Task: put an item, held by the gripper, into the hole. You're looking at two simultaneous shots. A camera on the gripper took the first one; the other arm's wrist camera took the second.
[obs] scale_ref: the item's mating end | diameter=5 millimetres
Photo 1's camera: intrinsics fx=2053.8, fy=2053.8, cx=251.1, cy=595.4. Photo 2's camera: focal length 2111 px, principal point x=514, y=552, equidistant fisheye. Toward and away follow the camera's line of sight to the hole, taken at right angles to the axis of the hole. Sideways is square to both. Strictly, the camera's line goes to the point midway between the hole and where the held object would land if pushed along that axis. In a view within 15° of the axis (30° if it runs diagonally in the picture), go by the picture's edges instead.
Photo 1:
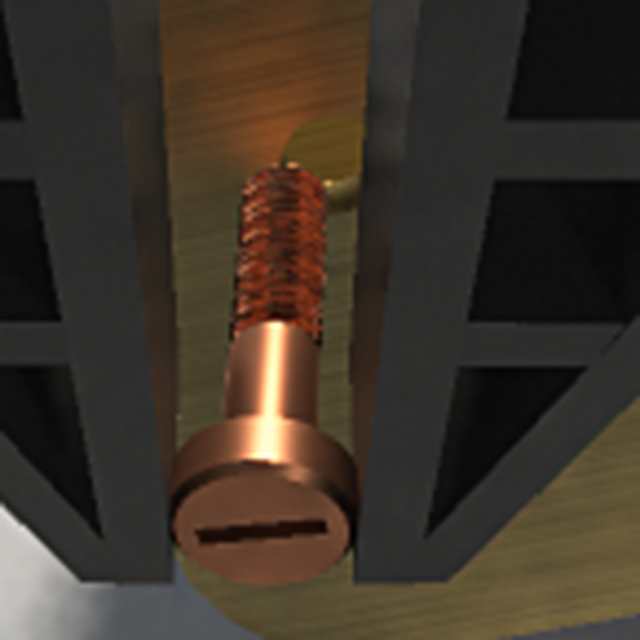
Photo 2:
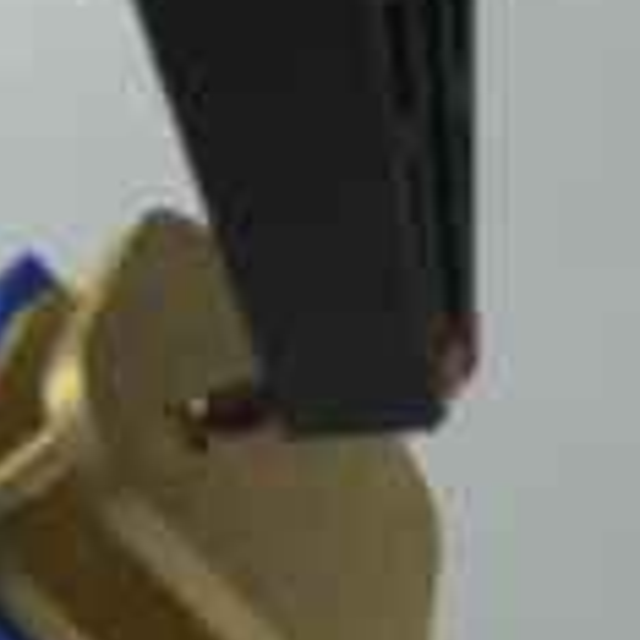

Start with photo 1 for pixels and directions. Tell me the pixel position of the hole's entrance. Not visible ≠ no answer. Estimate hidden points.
x=332, y=165

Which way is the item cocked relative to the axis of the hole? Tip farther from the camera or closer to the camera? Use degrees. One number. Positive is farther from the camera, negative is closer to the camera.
-16

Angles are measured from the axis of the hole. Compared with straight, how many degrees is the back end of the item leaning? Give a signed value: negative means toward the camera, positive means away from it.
+16°

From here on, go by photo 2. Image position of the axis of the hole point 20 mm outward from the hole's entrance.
x=348, y=314

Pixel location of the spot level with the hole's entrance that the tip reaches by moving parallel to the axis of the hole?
x=181, y=438

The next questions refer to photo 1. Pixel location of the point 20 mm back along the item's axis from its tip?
x=266, y=463

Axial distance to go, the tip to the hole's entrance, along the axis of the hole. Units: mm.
3.7 mm

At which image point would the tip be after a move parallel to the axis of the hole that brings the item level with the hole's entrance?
x=285, y=168

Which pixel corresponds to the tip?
x=285, y=196

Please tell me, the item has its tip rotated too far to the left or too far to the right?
Too far to the right.

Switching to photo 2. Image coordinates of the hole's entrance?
x=188, y=427

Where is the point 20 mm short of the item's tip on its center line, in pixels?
x=400, y=359

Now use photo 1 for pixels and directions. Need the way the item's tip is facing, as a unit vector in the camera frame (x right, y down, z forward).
[0.06, -0.79, 0.61]

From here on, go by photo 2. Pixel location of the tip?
x=209, y=418

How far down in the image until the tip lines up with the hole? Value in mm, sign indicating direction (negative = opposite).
-0.4

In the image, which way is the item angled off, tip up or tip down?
Tip up

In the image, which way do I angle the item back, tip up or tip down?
Tip down
